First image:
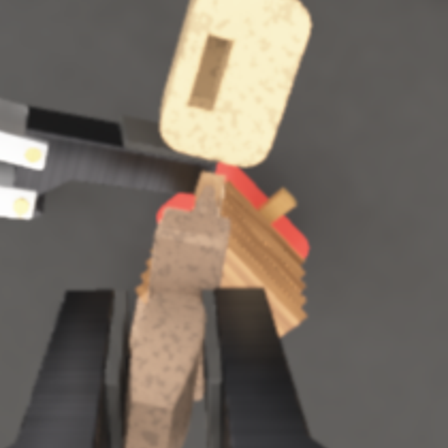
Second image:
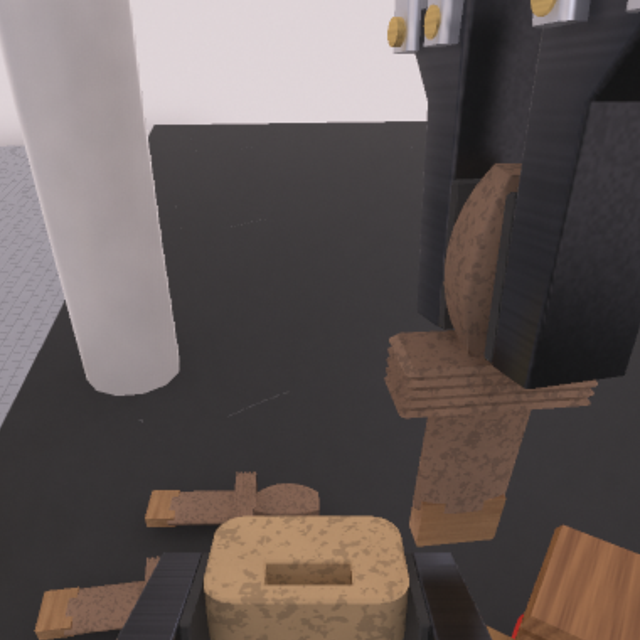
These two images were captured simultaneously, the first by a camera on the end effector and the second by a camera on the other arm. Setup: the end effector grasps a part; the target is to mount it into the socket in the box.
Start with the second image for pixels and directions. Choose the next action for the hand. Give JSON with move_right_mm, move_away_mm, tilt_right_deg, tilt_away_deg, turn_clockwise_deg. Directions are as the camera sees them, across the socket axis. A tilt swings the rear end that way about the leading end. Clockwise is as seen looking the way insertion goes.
{"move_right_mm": -31.7, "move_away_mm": -13.5, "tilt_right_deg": -3, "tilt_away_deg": 9, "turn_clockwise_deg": 8}
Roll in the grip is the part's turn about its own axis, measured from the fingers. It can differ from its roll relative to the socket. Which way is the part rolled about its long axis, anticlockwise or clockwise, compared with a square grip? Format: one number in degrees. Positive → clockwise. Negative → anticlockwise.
8.3
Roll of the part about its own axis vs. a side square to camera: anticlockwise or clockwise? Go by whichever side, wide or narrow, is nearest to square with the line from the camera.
Anticlockwise
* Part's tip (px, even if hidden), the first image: (209, 205)
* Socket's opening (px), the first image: (210, 74)
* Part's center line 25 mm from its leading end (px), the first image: (196, 253)
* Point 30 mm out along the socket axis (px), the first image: (217, 115)
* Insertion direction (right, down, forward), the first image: [0.01, -0.31, 0.95]
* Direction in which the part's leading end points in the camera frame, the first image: [0.18, -0.29, 0.94]
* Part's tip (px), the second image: (450, 533)
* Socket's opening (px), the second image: (308, 572)
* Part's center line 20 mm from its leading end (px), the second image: (465, 470)
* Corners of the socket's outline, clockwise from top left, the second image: (266, 561), (351, 561), (352, 583), (263, 583)
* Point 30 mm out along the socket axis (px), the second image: (307, 458)
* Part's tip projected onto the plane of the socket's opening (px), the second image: (449, 544)
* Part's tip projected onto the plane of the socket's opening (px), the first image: (208, 199)
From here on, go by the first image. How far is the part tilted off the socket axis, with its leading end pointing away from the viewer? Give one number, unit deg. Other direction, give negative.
2.3
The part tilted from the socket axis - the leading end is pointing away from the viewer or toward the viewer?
Away
